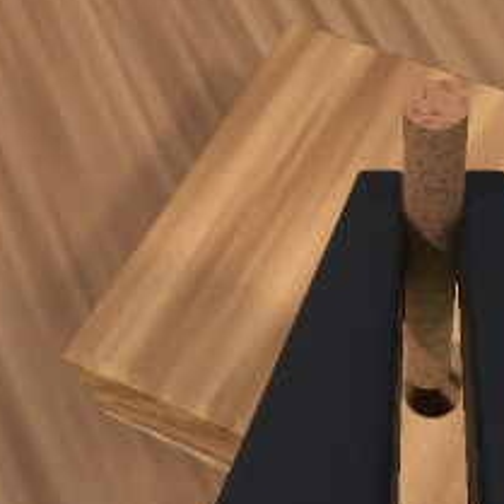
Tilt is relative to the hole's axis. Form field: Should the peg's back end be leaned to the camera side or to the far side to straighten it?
The back end should be leaned 3.3° to the camera side.
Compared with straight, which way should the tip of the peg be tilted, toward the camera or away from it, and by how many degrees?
Away from the camera, 3.3°
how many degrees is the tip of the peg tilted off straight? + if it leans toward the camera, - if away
+3.3°
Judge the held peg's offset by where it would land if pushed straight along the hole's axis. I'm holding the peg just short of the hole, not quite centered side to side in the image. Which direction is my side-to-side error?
Leftward.
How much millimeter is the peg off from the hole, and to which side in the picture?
0.7 mm to the left
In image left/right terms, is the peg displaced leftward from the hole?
Yes
